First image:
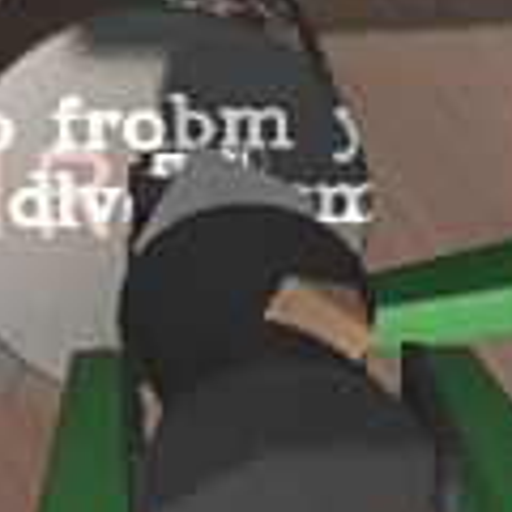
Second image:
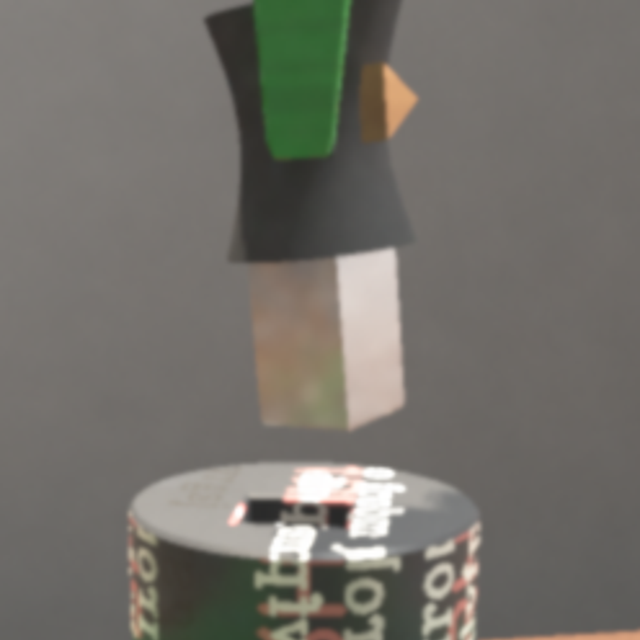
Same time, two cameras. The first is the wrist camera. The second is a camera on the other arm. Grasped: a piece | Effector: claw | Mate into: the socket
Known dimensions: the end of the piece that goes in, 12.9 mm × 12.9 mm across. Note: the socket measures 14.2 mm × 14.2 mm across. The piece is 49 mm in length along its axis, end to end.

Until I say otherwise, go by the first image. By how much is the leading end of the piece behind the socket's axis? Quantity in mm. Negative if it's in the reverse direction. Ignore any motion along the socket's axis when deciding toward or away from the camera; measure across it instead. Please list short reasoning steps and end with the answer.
The first image: tip at (220, 216), socket at (195, 215)
The second image: tip at (333, 416), socket at (295, 509)
Let g be the gap along the axis, d the offset away from the first image's camera, and s the offset to the right in the first image
s ≈ 2.6 mm
In the first image it looks 0.4 mm out along the axis: 0.36 g + 0.93 d - 0.02 s = 0.4
In the second image it looks 11.9 mm out along the axis: 0.96 g - 0.01 d - 0.27 s = 11.9
Solving: g = 13.1 mm, d = -4.6 mm
Answer: -4.6

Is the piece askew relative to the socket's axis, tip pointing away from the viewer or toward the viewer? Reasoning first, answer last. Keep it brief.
If it were straight, the piece would be seen about 21° from end-on
It's seen about 26° from end-on
Its rear end leans 26 - 21 = 5° away from the viewer, so its tip points toward the viewer
Answer: Toward

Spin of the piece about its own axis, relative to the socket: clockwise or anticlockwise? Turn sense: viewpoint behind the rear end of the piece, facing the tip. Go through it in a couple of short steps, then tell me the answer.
Across its tip, its midline runs from (167, 192) to (273, 241)
Matched to the socket, that would run from (160, 218) to (281, 215)
So it's rolled about 29° clockwise
Answer: Clockwise

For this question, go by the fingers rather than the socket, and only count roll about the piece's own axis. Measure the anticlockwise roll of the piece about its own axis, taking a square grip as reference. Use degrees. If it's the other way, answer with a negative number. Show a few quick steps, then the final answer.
Across its tip, its midline runs from (167, 192) to (273, 241)
Square in the fingers, that would run from (160, 218) to (281, 215)
So it's rolled about 29° clockwise
Answer: -29
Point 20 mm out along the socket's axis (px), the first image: (205, 288)
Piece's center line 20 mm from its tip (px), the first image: (244, 311)
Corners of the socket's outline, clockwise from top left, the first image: (128, 154), (261, 152), (260, 276), (130, 277)
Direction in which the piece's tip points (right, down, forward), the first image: [0.02, -0.37, 0.93]
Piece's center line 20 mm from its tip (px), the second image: (321, 257)
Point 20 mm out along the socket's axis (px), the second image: (296, 359)
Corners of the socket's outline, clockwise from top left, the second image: (249, 494), (353, 498), (346, 527), (233, 522)
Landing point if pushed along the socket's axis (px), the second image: (331, 515)
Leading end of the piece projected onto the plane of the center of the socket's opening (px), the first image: (213, 173)

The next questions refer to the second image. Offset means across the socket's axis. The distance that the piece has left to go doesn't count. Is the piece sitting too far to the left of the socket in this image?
No
